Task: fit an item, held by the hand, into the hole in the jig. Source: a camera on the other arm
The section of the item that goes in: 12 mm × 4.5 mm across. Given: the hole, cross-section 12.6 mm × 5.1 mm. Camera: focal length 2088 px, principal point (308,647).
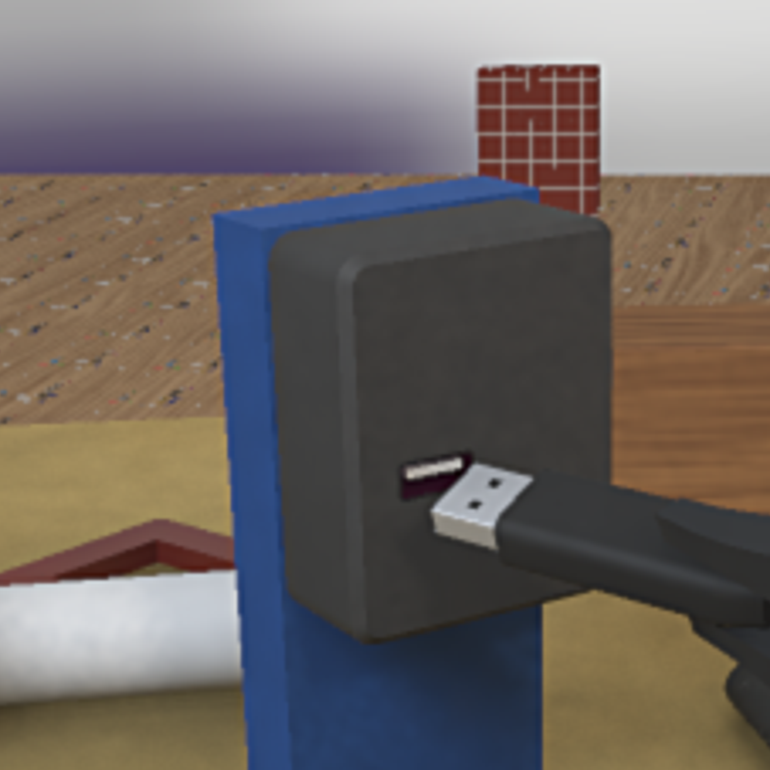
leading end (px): (455,497)
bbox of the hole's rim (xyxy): [401, 452, 472, 499]
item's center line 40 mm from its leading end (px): (694,560)
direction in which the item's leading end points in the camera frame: [-0.78, -0.26, 0.58]
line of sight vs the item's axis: 57.5°
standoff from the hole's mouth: 10.7 mm
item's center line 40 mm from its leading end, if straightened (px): (615,573)
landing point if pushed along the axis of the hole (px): (418,480)
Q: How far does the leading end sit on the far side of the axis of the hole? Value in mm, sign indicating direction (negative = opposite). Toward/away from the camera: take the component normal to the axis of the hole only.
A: -2.8
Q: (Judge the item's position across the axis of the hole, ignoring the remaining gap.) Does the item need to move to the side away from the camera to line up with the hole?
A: Yes
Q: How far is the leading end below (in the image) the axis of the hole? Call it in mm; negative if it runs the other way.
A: 1.8
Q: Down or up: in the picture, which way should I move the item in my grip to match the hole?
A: up
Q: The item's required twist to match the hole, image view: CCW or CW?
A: CW
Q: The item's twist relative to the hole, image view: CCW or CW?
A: CCW
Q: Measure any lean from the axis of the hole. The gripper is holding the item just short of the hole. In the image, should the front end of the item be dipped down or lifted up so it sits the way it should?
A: up
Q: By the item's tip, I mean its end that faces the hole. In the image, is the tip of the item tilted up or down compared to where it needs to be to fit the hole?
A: down
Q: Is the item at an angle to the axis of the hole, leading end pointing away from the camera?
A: no
